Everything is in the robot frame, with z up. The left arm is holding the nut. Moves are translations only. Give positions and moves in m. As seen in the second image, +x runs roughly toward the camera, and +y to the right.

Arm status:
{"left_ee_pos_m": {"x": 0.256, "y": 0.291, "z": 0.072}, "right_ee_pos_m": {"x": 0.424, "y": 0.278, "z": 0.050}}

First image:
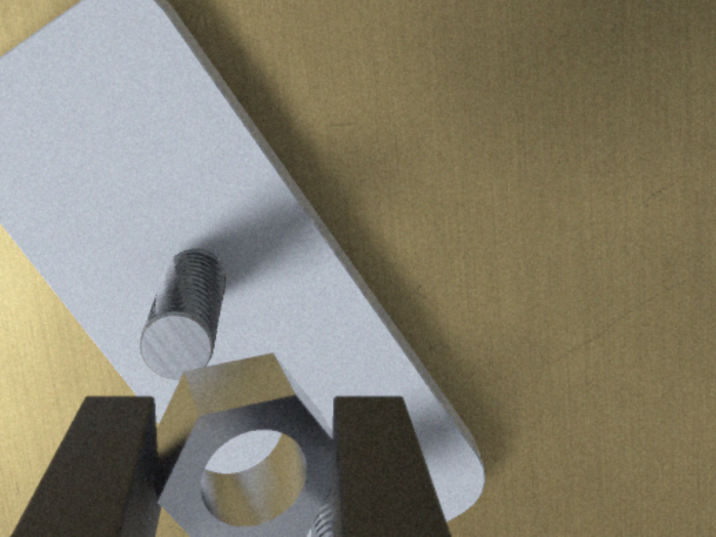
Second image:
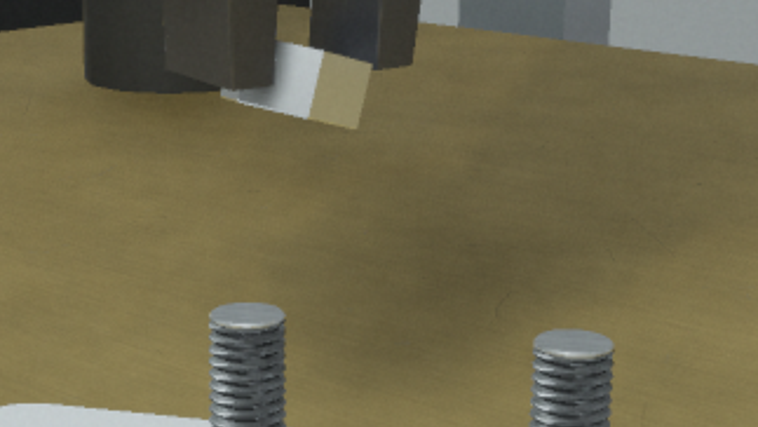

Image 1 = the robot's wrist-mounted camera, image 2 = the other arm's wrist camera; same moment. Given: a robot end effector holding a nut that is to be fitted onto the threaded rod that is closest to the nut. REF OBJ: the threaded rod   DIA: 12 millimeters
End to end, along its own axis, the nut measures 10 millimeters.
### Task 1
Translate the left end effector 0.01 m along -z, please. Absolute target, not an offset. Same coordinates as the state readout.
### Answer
{"x": 0.256, "y": 0.291, "z": 0.062}

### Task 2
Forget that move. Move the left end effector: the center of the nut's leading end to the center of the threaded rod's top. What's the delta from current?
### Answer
{"x": 0.010, "y": -0.007, "z": -0.029}
